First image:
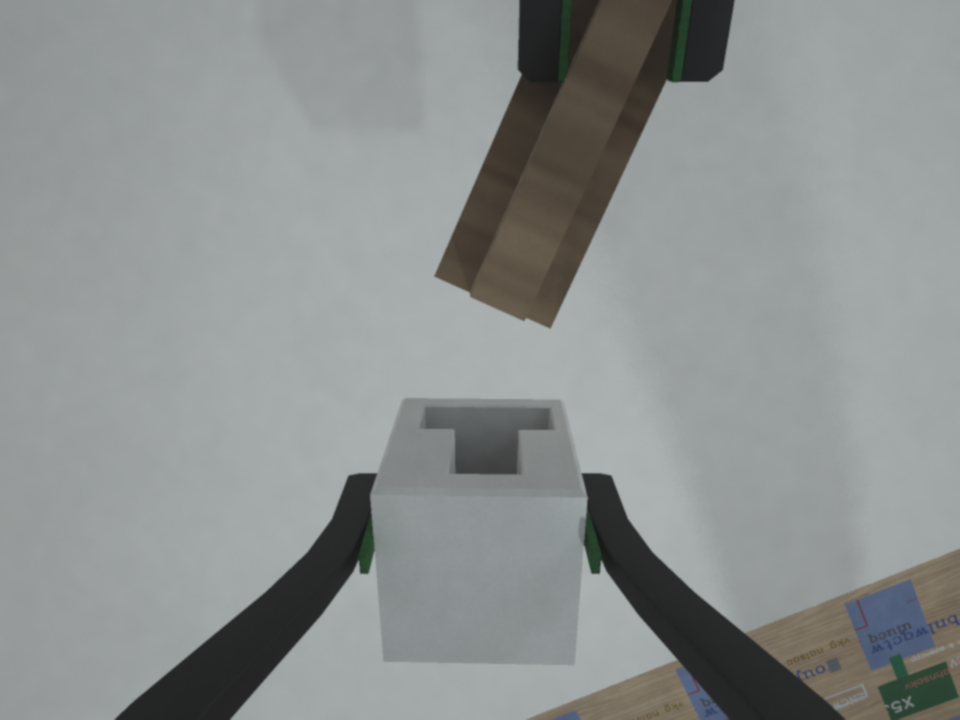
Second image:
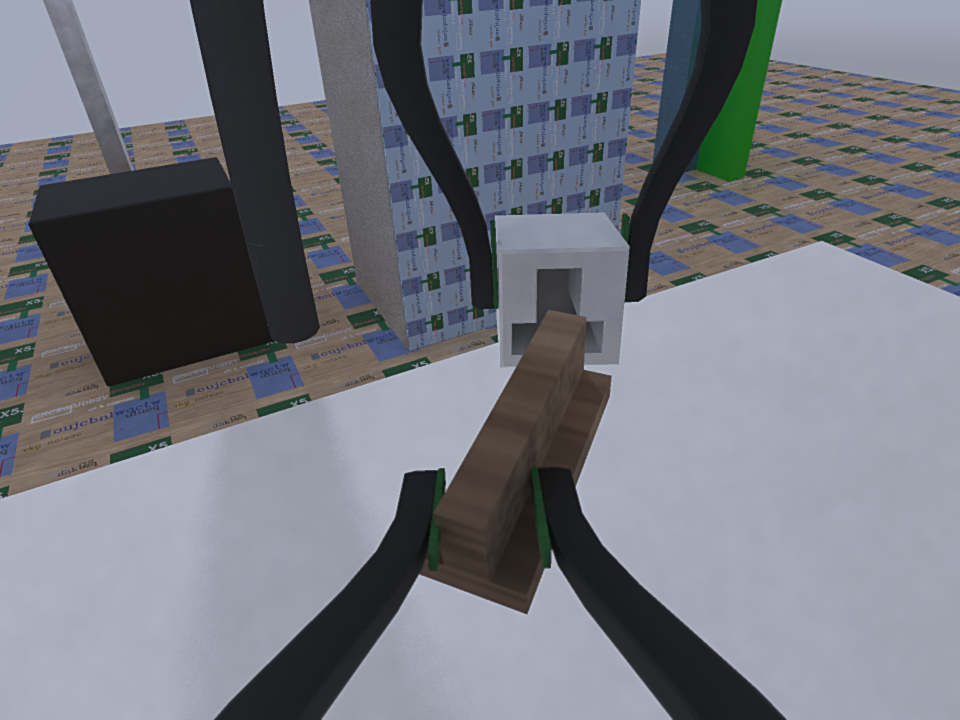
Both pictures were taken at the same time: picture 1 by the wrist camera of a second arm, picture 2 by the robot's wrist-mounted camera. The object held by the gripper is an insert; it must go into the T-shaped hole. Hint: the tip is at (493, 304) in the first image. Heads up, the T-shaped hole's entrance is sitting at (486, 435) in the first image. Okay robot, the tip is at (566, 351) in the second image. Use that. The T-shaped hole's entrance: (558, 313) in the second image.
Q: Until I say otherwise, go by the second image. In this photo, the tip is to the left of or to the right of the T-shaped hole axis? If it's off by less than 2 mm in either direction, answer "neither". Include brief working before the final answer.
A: Tip at (566, 351), T-shaped hole at (558, 313)
Gap along the axis ≈ 30.0 mm
Pushed straight in, it lands at (554, 309)
Its miss has a component of 3.0 px to the left
Scale that way ≈ 3.14 px/mm
Offset = 3.0 / 3.14 = 1.0 mm
So: neither
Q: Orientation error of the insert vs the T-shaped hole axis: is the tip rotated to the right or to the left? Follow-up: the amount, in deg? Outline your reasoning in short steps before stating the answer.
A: Tip at (566, 351)
50 mm back along its center line: (499, 488)
If it were straight, that would be at (598, 462)
The difference has a component of 105.5 px to the left
At about 4.68 px/mm, that's 105.5 / 4.68 = 22.5 mm
Its back end leans asin(22.5 / 50) = 27° that way, so its tip points to the right
So: Right, 27 degrees
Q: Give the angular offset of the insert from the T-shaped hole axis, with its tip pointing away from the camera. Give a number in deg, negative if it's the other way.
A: -6
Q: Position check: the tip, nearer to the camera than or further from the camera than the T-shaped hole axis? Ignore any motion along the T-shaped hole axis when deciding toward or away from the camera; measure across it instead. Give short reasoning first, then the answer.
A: The second image: tip at (566, 351), T-shaped hole at (558, 313)
The first image: tip at (493, 304), T-shaped hole at (486, 435)
Let g be the gap along the axis, d the offset away from the second image's camera, and s the offset to the right in the second image
s ≈ -1.0 mm
In the second image it looks 10.7 mm out along the axis: 0.42 g + 0.91 d + 0.01 s = 10.7
In the first image it looks 25.6 mm out along the axis: 0.88 g + 0.46 d - 0.13 s = 25.6
Solving: g = 30.0 mm, d = -2.1 mm
So: Nearer
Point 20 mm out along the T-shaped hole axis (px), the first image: (486, 349)
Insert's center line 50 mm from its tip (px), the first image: (605, 58)
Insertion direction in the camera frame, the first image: [0.00, 0.93, 0.37]
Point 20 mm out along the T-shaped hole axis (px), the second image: (566, 340)
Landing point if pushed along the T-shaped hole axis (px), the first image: (492, 439)
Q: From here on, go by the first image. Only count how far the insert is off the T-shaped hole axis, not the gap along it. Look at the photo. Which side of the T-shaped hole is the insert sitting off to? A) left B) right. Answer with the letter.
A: B
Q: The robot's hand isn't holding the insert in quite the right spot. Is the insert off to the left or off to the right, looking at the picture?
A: It's off to the right.
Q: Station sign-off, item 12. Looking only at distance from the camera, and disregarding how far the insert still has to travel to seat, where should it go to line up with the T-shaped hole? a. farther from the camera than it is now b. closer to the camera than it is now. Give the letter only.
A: a
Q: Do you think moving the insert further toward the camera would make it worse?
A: Yes
